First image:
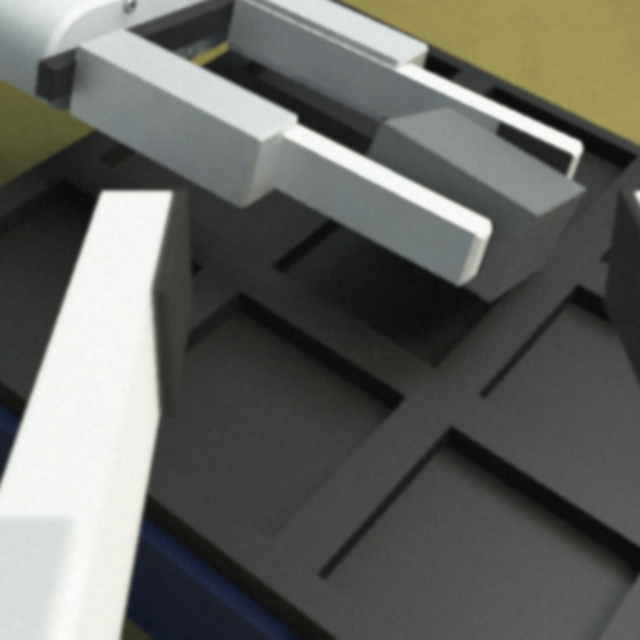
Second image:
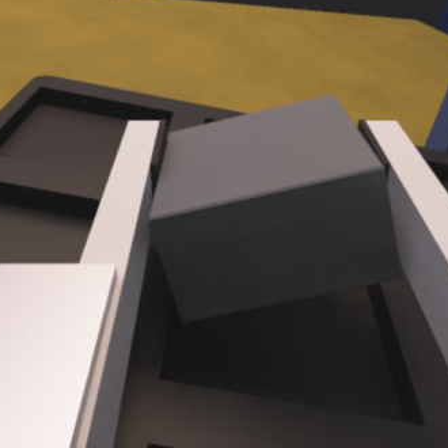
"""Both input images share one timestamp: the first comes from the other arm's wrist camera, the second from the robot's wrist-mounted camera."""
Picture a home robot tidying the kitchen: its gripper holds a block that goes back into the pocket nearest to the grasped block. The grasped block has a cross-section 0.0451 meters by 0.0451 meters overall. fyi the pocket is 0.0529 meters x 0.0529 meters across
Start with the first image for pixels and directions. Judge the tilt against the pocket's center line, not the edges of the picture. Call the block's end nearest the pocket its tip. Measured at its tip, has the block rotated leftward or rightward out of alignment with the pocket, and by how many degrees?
Leftward, 14°
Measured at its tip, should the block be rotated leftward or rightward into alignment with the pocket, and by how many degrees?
Rightward, 14°
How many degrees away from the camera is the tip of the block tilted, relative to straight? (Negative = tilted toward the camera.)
-21°
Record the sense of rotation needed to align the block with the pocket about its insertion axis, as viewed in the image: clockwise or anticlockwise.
clockwise
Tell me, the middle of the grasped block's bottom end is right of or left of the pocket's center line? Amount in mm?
right, 8.5 mm
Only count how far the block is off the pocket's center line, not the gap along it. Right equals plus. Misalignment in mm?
8.5 mm
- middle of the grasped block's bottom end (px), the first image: (444, 238)
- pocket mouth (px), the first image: (406, 263)
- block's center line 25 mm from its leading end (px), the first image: (488, 158)
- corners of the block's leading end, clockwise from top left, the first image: (342, 208), (408, 185), (539, 267), (488, 302)
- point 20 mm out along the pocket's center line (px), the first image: (418, 208)
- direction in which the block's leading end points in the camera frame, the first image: [-0.41, 0.85, 0.35]
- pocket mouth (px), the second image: (284, 301)
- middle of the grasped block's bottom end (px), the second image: (278, 240)
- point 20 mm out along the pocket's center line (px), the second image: (306, 236)
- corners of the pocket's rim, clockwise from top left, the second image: (187, 216), (369, 249), (425, 426), (158, 379)
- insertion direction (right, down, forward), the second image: [-0.18, 0.88, 0.43]
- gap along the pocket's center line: 11.6 mm
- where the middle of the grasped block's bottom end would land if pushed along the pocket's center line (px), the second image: (268, 276)
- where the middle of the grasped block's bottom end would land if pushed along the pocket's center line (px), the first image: (437, 270)
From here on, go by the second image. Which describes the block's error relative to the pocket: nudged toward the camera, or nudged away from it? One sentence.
It's nudged away from the camera.
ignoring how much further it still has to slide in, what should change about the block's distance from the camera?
make it closer
